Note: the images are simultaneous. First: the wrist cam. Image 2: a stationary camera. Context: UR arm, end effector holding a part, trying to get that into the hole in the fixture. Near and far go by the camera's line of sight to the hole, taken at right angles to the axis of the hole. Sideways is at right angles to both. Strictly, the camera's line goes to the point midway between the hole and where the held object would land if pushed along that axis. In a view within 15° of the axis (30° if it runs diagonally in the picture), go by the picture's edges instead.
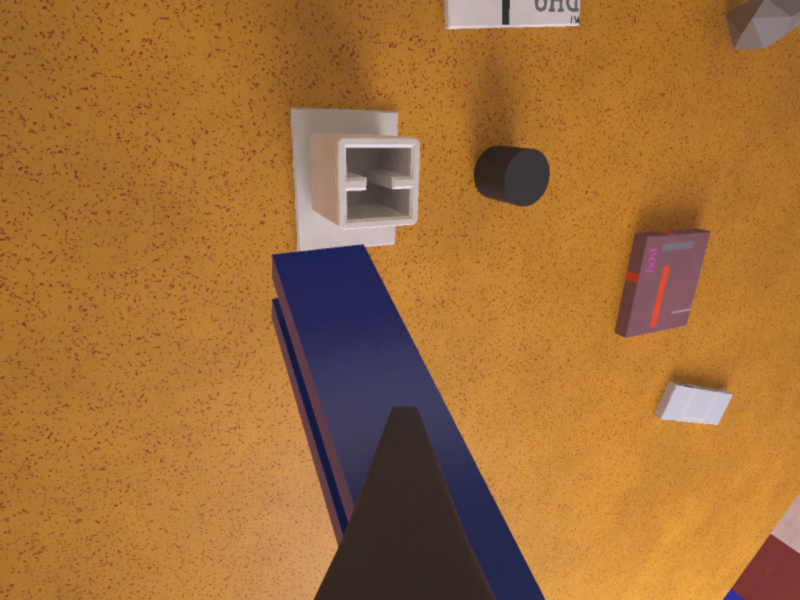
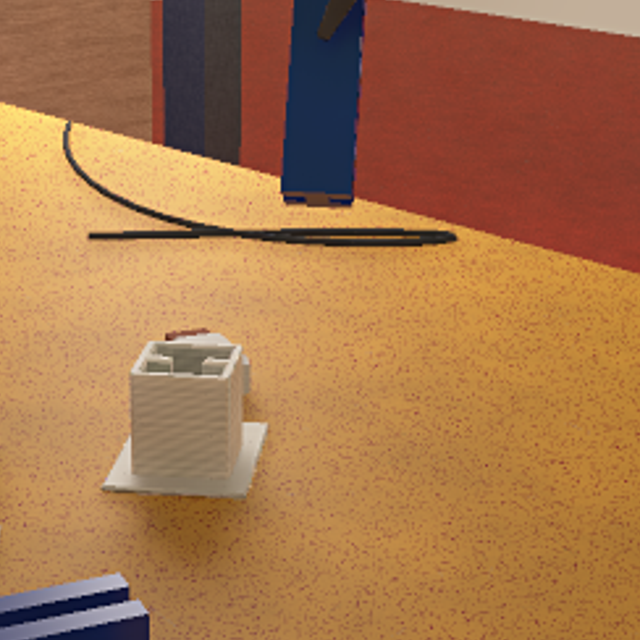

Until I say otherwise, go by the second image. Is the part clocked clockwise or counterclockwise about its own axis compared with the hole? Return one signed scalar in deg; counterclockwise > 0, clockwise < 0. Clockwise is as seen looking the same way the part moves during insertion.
2
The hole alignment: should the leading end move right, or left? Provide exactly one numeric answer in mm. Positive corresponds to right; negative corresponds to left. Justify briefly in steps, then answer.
Leading end at (317, 200), hole at (187, 358)
Gap along the axis ≈ 49.1 mm
Pushed straight in, it lands at (314, 346)
Its miss has a component of 126.6 px right
Scale that way ≈ 3.13 px/mm
Offset = 126.6 / 3.13 = 40.4 mm
=> -40.4
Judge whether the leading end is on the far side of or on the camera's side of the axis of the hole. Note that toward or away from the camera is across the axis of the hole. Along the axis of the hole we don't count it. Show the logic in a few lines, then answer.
The second image: leading end at (317, 200), hole at (187, 358)
The first image: leading end at (316, 282), hole at (380, 183)
Let g be the gap along the axis, d the offset away from the second image's camera, and s the offset to the right in the second image
s ≈ 40.4 mm
In the second image it looks 49.5 mm out along the axis: 0.94 g + 0.35 d - 0.02 s = 49.5
In the first image it looks 27.7 mm across the axis (down is positive): 0.91 d + 0.43 s = 27.7
Solving: g = 49.3 mm, d = 11.3 mm
=> Far side
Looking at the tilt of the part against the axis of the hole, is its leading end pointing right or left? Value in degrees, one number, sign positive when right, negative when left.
-4
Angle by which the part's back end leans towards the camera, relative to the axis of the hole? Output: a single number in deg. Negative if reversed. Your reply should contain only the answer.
-26
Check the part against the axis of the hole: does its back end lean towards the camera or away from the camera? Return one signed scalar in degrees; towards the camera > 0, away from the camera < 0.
-26
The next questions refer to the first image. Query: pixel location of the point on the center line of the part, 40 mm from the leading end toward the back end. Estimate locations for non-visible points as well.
(370, 420)
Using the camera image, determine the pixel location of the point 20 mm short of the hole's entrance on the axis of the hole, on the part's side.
(405, 191)
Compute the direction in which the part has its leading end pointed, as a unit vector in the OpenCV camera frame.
[-0.38, -0.70, 0.60]
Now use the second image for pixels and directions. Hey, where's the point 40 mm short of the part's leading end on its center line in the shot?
(325, 77)
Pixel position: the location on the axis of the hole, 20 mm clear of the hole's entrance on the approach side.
(187, 298)
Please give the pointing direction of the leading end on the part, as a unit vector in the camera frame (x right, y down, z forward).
[-0.06, 0.99, -0.14]
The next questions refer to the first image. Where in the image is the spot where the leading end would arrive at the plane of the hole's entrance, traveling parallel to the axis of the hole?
(274, 238)
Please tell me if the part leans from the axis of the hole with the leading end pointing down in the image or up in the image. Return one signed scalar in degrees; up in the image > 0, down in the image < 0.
23
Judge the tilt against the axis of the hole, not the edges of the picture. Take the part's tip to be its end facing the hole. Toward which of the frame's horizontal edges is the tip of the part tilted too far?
Toward the top edge
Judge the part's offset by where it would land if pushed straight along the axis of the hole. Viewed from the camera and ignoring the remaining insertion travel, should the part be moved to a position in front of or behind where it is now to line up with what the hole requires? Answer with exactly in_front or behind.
behind
